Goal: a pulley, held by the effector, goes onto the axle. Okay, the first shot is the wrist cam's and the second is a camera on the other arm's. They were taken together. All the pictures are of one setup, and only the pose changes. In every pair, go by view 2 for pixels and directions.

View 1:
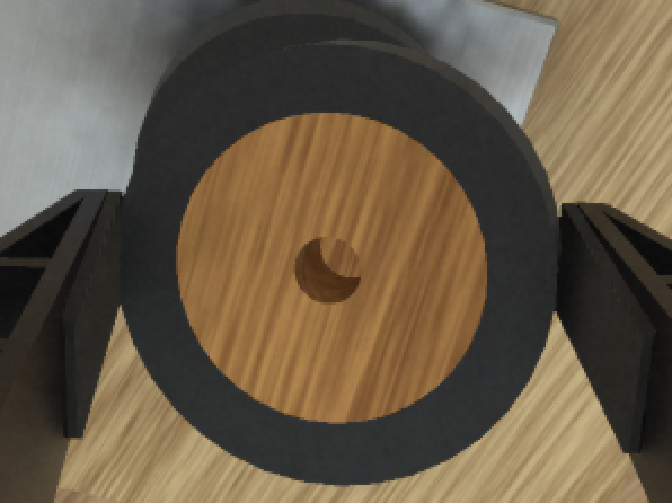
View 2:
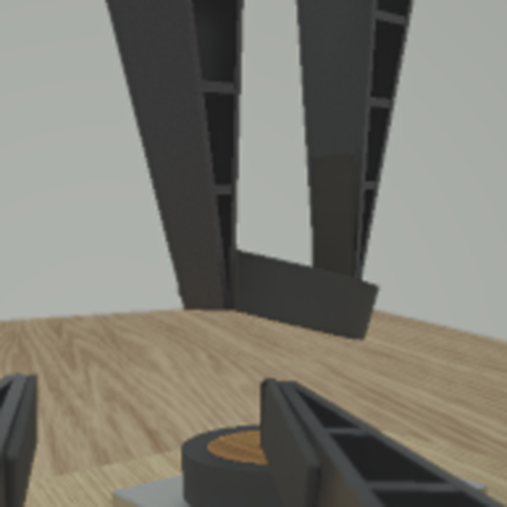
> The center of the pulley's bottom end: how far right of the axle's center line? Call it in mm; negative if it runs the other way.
-0.1

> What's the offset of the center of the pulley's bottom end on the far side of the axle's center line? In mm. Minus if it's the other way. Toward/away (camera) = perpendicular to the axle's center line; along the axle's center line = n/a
-6.1
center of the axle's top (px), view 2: (270, 379)
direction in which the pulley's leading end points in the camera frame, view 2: [-0.23, 0.96, 0.14]
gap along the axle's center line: 16.9 mm

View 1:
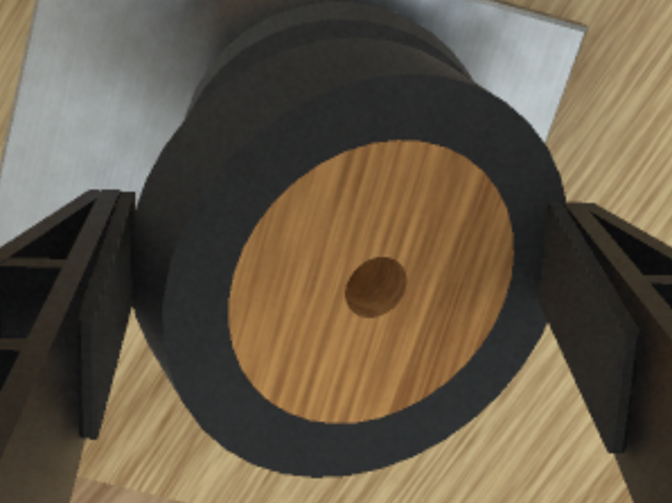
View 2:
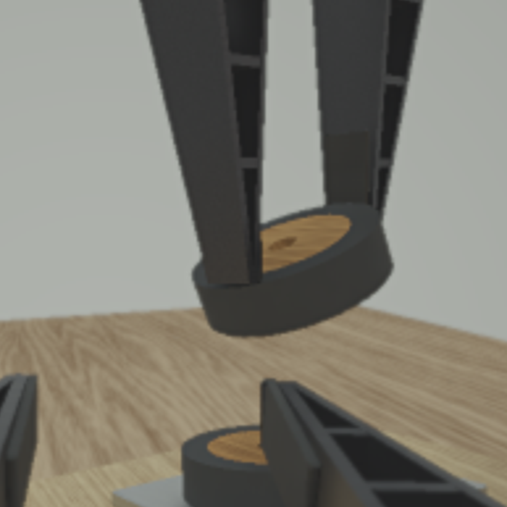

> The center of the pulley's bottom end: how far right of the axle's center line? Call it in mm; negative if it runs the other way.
7.4

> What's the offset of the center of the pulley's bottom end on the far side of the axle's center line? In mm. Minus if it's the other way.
-0.8
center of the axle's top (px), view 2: (270, 379)
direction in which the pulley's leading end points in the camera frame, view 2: [0.37, 0.85, 0.38]
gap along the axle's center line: 22.4 mm

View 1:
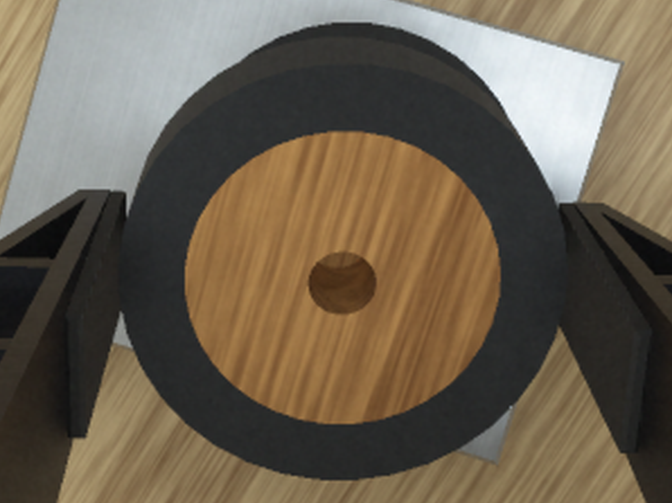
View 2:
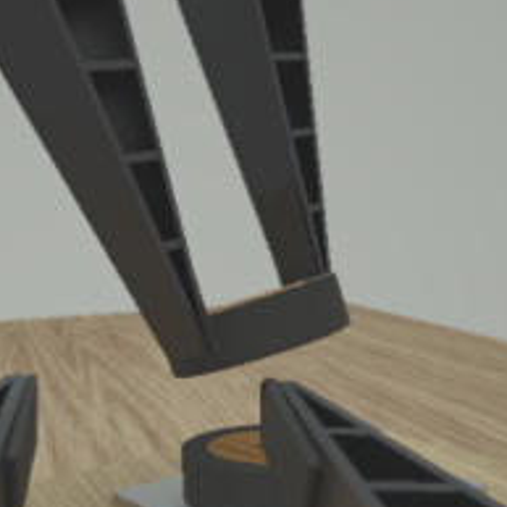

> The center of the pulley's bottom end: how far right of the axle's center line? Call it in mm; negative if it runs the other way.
-2.3

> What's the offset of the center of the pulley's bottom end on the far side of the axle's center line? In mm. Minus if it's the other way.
1.7
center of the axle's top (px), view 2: (270, 379)
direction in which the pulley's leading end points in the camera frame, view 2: [0.31, 0.95, 0.07]
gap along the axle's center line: 7.2 mm
